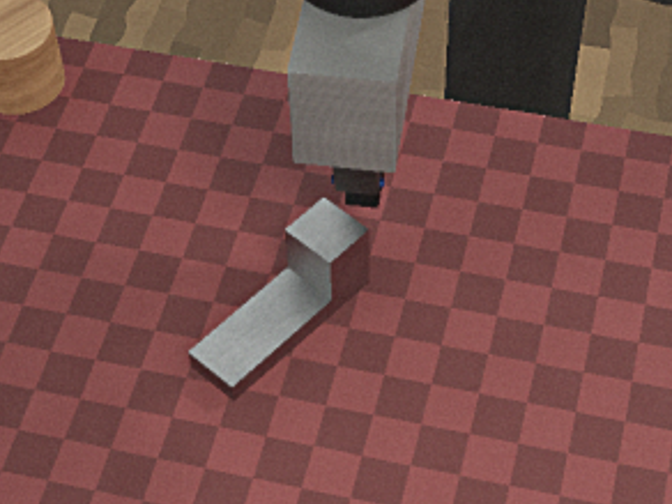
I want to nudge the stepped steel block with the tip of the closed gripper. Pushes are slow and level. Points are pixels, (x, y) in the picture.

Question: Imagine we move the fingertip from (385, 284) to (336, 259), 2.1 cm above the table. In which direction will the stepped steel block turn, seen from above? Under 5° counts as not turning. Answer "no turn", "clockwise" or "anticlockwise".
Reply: anticlockwise
